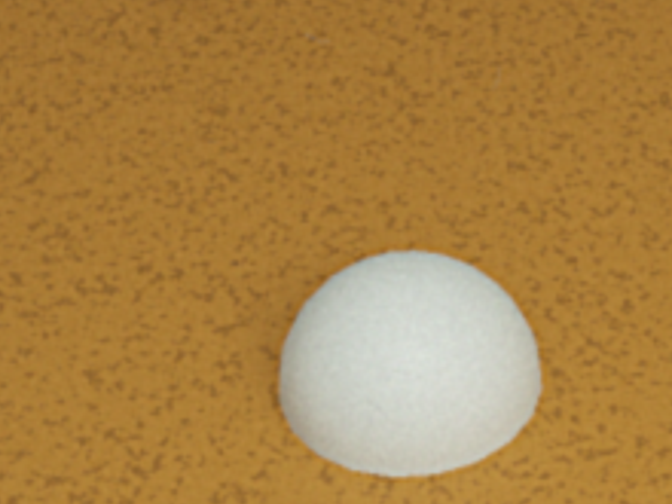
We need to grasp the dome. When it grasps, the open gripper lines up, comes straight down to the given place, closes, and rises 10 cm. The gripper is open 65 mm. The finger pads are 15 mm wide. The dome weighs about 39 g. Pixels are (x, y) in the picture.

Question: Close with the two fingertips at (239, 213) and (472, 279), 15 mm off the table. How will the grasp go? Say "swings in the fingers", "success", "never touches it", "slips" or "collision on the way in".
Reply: collision on the way in
